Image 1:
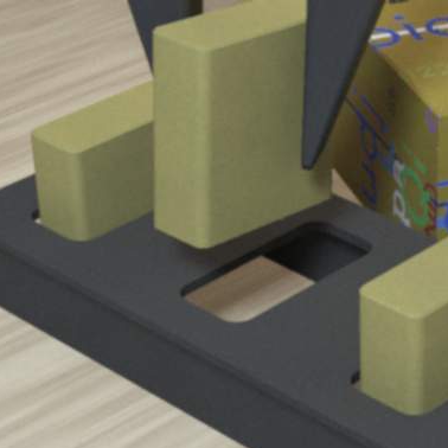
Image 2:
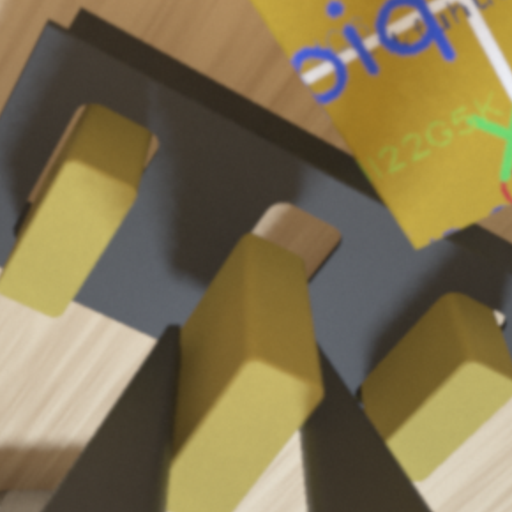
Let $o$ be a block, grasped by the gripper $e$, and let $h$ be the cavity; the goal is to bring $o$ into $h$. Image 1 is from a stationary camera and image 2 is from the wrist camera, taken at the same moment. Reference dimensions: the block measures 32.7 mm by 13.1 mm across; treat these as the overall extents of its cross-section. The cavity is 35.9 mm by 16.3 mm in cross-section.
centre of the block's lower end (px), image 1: x=245, y=212
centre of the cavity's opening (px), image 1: x=278, y=269
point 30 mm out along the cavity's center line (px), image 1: x=272, y=116
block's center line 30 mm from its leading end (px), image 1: x=248, y=50
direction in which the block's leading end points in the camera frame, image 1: [-0.07, 0.89, 0.45]
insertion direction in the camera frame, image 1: [-0.03, 0.85, 0.52]
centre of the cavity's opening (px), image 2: x=264, y=279
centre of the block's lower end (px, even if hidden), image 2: x=233, y=309
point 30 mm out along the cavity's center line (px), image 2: x=264, y=392
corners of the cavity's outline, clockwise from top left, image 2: x=277, y=197, x=349, y=234, x=253, y=353, x=186, y=321
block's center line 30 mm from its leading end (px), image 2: x=232, y=422
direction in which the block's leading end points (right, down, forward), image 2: [0.00, -0.40, 0.92]
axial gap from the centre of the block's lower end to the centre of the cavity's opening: 10.3 mm
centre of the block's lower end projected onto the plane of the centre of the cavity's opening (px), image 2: x=235, y=275
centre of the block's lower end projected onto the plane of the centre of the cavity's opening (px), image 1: x=247, y=262

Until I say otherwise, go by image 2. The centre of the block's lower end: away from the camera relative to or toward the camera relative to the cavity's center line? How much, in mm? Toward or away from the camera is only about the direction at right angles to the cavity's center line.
toward, 0.9 mm

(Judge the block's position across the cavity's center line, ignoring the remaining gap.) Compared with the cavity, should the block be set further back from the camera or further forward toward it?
Further back

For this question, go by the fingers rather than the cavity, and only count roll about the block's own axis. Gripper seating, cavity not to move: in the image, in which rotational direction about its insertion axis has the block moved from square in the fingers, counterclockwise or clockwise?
Clockwise

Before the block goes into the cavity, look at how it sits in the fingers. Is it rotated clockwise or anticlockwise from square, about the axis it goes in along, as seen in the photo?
It's rotated clockwise from square.

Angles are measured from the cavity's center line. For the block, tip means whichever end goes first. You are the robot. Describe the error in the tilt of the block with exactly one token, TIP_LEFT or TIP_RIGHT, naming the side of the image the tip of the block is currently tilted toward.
TIP_LEFT

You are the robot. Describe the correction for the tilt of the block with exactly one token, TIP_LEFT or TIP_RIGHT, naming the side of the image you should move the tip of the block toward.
TIP_RIGHT

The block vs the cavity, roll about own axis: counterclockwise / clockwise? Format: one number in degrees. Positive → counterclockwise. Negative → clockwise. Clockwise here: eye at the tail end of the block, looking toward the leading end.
1

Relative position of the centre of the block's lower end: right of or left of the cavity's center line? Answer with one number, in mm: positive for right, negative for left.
-5.9

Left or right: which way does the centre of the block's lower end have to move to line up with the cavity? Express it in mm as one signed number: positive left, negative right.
-5.9
